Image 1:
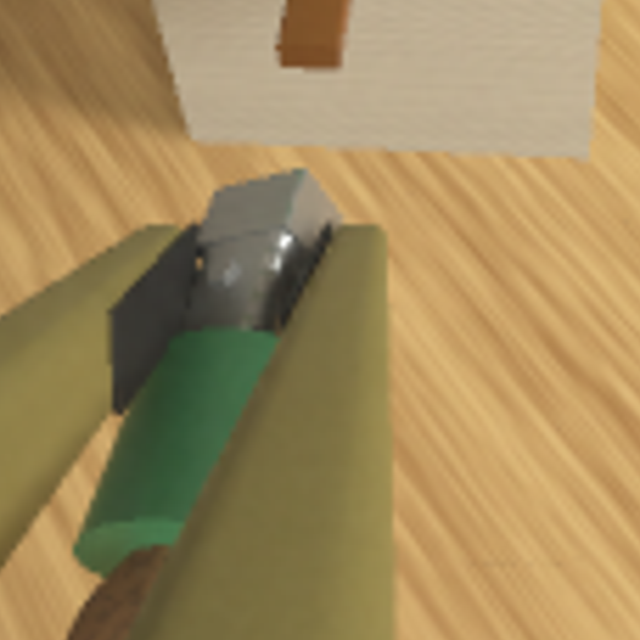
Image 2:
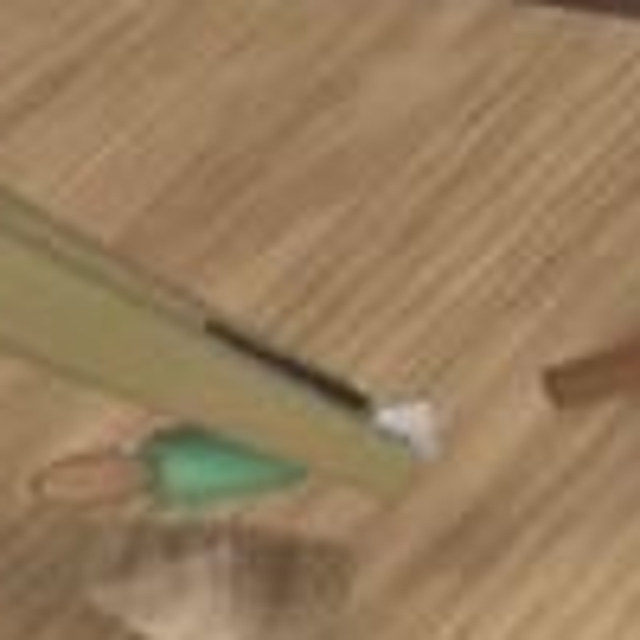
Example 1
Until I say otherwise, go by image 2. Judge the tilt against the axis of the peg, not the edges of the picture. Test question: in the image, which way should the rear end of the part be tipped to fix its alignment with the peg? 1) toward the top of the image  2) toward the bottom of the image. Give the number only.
2
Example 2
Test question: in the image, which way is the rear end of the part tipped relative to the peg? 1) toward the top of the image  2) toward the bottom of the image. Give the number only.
1
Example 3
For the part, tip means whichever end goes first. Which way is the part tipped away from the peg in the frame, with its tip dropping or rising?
dropping
